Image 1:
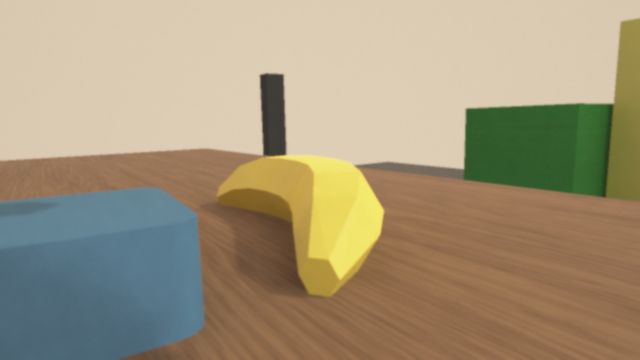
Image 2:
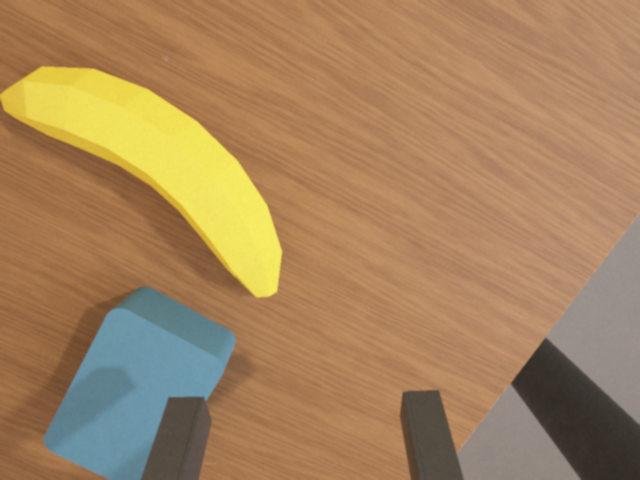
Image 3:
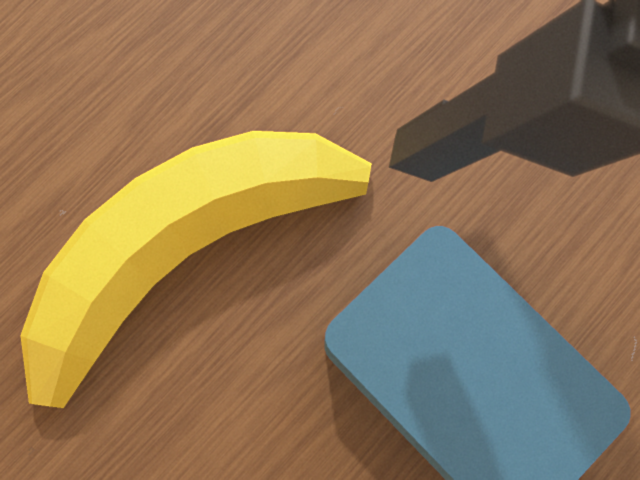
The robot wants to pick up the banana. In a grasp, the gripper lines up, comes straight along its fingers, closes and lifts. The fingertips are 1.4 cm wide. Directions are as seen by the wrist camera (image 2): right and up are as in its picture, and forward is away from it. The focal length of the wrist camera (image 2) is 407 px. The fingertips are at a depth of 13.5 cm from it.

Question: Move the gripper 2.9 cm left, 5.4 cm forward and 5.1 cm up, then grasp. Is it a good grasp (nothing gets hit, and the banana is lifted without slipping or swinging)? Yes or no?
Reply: No

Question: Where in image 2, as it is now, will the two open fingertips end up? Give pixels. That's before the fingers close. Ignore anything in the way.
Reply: (178, 250) and (316, 245)

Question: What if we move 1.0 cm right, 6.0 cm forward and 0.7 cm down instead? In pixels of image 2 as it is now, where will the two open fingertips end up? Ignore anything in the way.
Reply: (263, 371) and (396, 368)

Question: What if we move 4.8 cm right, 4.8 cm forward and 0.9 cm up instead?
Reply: (343, 343) and (486, 339)
